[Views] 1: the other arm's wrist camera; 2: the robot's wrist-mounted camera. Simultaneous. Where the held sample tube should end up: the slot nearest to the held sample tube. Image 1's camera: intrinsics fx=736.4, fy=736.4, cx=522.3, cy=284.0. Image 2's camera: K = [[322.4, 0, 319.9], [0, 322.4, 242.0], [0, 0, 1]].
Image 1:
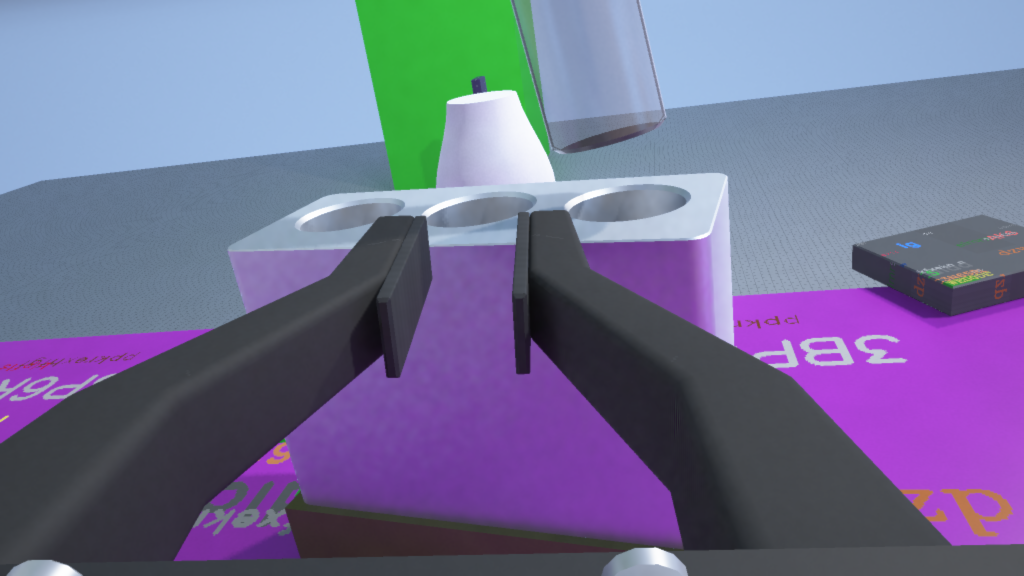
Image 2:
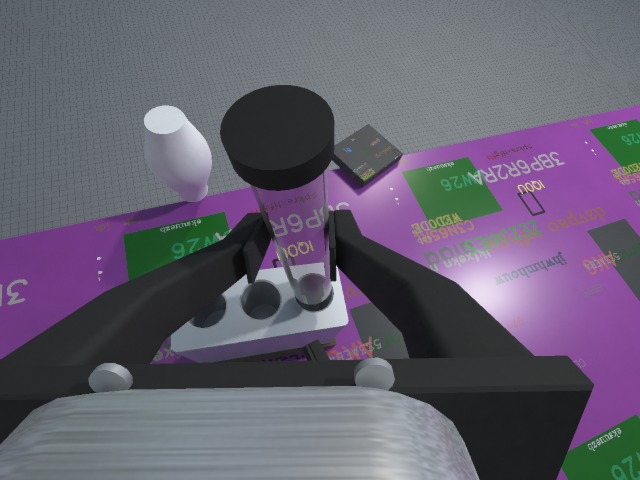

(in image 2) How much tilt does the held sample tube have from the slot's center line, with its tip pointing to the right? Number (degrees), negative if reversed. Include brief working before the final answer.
Tip at (312, 285)
50 mm back along its center line: (304, 250)
If it were straight, that would be at (322, 251)
The difference has a component of 17.3 px to the left
At about 2.23 px/mm, that's 17.3 / 2.23 = 7.8 mm
Its top leans asin(7.8 / 50) = 9° that way, so its tip points to the right
=> 9
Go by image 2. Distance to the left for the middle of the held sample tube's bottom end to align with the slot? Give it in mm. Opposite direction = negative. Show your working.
Tip at (312, 285), slot at (313, 292)
Gap along the axis ≈ 13.1 mm
Pushed straight in, it lands at (310, 292)
Its miss has a component of 3.4 px to the left
Scale that way ≈ 1.6 px/mm
Offset = 3.4 / 1.6 = 2.1 mm
=> -2.1
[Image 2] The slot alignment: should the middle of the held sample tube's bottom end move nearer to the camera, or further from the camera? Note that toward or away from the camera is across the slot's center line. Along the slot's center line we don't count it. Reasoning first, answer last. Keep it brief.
Image 2: tip at (312, 285), slot at (313, 292)
Image 1: tip at (609, 137), slot at (626, 201)
Let g be the gap along the axis, d the offset away from image 2's camera, and s the offset to the right in image 2
s ≈ -2.1 mm
In image 2 it looks 3.3 mm out along the axis: 0.31 g + 0.95 d + 0.02 s = 3.3
In image 1 it looks 12.8 mm out along the axis: 0.96 g + 0.21 d - 0.18 s = 12.8
Solving: g = 13.1 mm, d = -0.8 mm
=> further
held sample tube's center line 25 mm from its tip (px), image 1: (576, 7)
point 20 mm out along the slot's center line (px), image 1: (616, 101)
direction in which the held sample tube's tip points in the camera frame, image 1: [0.28, 0.92, 0.28]
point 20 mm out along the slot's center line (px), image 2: (317, 282)
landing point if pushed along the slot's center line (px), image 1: (615, 201)
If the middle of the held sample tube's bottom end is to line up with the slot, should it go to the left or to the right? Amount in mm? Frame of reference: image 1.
right, 2.1 mm
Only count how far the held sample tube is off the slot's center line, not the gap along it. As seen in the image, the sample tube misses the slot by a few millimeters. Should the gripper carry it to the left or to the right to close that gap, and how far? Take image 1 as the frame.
To the right, 2.1 mm
